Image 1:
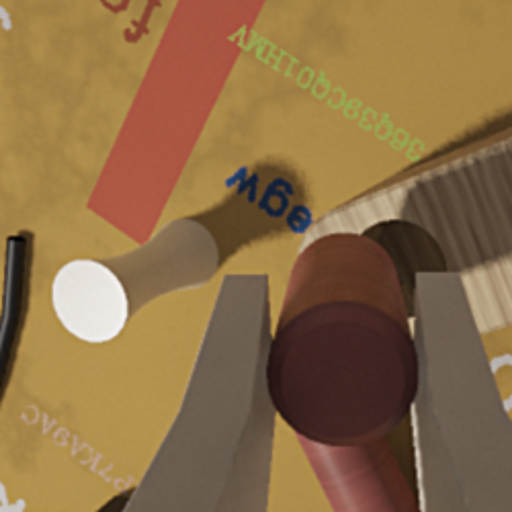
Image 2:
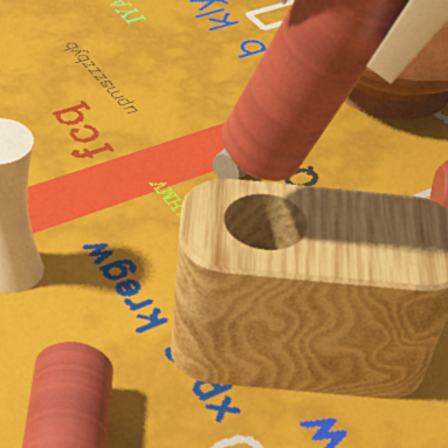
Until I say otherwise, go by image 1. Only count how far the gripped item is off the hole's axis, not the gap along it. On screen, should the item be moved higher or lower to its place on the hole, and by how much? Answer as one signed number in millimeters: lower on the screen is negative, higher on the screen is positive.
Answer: -1.4 mm

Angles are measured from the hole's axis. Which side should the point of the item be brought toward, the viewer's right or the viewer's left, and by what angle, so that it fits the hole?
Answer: The viewer's right, 19°

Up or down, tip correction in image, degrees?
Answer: Up 3°

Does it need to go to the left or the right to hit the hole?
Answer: right
